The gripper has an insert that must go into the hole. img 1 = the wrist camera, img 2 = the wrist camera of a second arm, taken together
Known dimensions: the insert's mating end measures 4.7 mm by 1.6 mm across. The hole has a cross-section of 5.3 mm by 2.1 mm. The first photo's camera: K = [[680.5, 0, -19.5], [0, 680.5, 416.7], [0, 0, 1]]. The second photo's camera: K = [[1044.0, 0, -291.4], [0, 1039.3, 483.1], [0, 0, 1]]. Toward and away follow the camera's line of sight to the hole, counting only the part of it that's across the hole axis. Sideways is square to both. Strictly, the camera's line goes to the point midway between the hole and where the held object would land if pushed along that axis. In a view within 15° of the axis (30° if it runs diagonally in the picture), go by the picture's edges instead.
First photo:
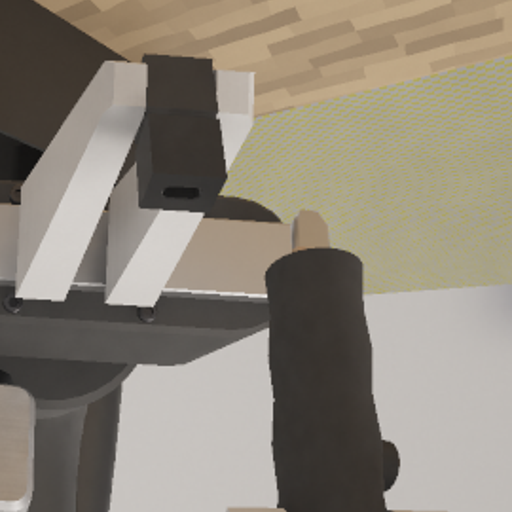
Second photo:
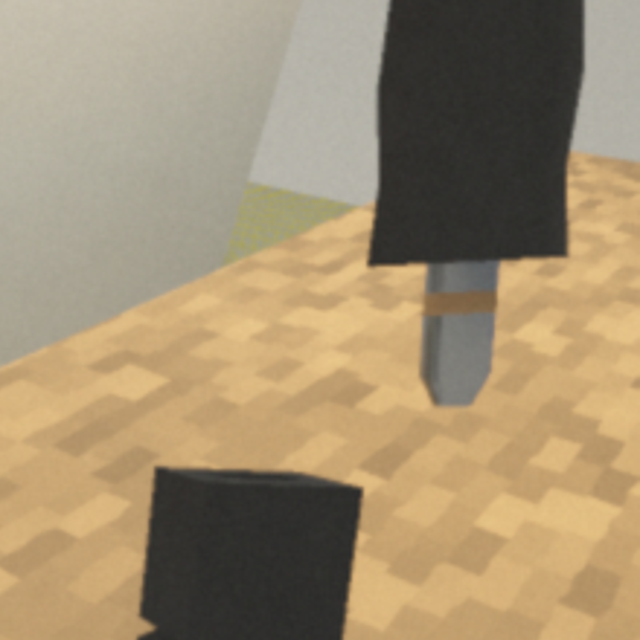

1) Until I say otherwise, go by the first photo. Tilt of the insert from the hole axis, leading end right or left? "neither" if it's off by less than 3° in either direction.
right
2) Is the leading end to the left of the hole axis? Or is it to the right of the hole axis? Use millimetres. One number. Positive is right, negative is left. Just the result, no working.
15.0
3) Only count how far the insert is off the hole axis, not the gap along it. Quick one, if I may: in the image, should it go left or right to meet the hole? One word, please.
left
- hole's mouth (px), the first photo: (181, 193)
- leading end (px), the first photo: (308, 212)
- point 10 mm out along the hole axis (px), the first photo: (187, 253)
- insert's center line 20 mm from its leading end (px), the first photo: (318, 346)
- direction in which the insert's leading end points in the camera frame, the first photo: [0.13, -0.91, 0.39]
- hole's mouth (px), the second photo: (254, 476)
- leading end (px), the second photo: (452, 406)
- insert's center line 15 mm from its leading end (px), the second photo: (469, 179)
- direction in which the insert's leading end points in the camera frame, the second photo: [0.05, 0.98, 0.17]
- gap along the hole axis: 4.9 mm
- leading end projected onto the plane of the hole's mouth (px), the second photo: (441, 476)
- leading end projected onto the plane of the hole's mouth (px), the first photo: (302, 183)
